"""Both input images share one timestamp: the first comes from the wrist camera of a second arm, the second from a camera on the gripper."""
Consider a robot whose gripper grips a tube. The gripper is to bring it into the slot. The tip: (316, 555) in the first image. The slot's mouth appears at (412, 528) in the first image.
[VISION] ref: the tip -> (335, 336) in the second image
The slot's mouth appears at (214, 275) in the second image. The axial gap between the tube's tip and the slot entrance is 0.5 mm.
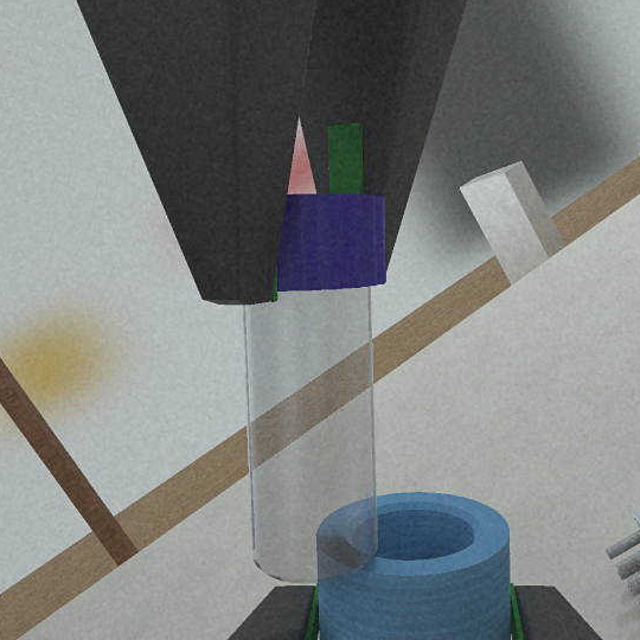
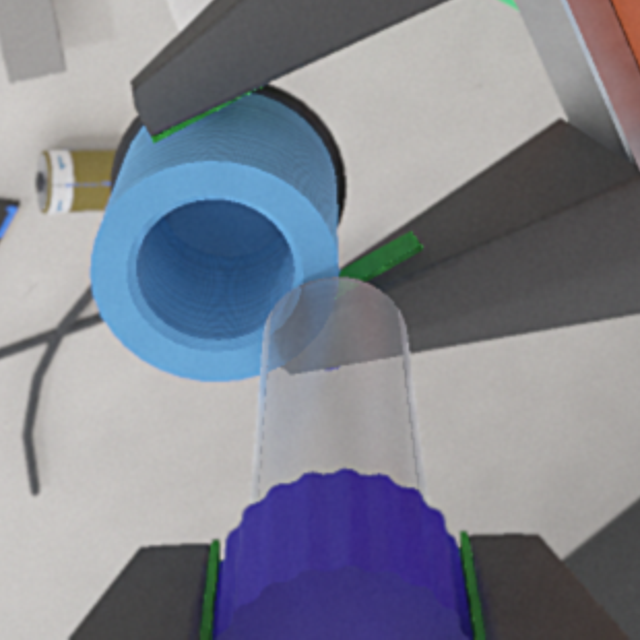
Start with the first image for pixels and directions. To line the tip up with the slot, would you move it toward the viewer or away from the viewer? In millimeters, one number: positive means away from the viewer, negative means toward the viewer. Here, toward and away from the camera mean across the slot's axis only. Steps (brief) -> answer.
The first image: tip at (316, 555), slot at (412, 528)
The second image: tip at (335, 336), slot at (214, 275)
Let g be the gap along the axis, d the offset away from the first image's camera, and s the offset to the right in the first image
s ≈ -14.2 mm
In the first image it looks -3.2 mm out along the axis: 0.92 g + 0.4 d + 0.03 s = -3.2
In the second image it looks 15.4 mm across the axis (right is positive): -0.76 d - 0.64 s = 15.4
Solving: g = 0.6 mm, d = -8.3 mm
Answer: +8.3
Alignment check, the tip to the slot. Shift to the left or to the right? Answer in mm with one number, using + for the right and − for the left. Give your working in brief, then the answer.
Tip at (316, 555), slot at (412, 528)
Gap along the axis ≈ 0.5 mm
Pushed straight in, it lands at (316, 558)
Its miss has a component of 97.3 px to the left
Scale that way ≈ 6.86 px/mm
Offset = 97.3 / 6.86 = 14.2 mm
Answer: +14.2
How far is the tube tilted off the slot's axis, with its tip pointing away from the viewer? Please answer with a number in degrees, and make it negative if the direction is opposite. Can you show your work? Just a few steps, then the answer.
If it were straight, the tube would be seen about 65° from end-on
It's seen about 65° from end-on
Its back end leans 65 - 65 = 0°
Answer: 0
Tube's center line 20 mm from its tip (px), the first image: (311, 414)
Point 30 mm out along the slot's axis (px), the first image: (408, 333)
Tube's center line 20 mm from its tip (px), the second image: (337, 442)
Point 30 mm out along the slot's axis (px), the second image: (188, 435)
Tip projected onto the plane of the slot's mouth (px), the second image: (335, 334)
